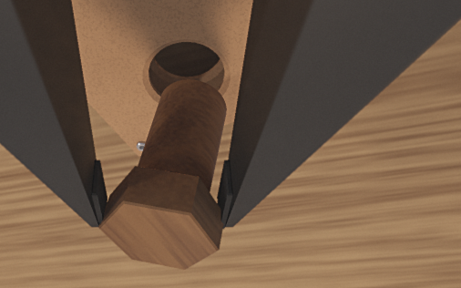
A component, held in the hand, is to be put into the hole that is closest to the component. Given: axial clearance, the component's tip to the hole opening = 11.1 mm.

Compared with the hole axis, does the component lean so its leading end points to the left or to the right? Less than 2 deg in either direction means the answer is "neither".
right
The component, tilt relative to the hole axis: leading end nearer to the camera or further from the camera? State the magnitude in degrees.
further, 2 deg
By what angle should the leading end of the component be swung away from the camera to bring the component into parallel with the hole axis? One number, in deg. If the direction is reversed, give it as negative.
-2
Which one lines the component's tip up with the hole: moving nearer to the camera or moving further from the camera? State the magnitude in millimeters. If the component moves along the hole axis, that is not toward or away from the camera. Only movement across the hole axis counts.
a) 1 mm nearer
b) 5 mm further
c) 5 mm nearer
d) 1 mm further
a
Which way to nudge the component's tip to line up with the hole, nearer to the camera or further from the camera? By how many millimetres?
nearer, 1 mm
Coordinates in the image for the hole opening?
(186, 78)
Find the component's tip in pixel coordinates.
(193, 104)
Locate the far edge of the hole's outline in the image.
(185, 107)
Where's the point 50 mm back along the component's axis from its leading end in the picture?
(161, 222)
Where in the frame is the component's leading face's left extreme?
(166, 100)
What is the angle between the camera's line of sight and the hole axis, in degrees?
40 deg
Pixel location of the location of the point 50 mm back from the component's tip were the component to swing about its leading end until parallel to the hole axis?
(190, 229)
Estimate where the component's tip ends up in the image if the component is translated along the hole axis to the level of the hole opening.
(194, 82)
